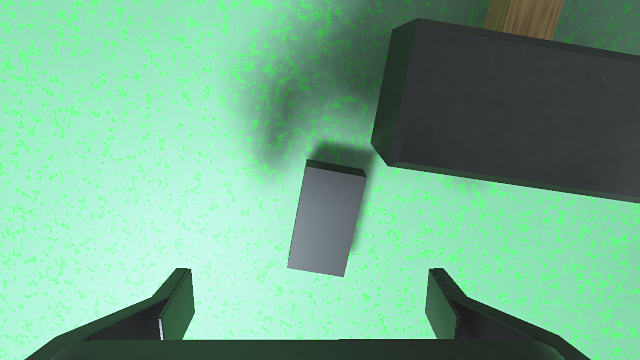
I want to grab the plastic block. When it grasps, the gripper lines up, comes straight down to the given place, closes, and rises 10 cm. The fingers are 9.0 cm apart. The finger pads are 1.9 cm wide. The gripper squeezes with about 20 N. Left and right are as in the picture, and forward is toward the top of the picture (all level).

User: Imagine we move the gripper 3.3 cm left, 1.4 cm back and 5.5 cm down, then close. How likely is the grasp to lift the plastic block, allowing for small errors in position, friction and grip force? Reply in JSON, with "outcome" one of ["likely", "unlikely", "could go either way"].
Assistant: {"outcome": "unlikely"}

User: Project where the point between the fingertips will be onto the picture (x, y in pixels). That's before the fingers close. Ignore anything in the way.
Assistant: (248, 258)

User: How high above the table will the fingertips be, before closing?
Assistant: 1.0 cm
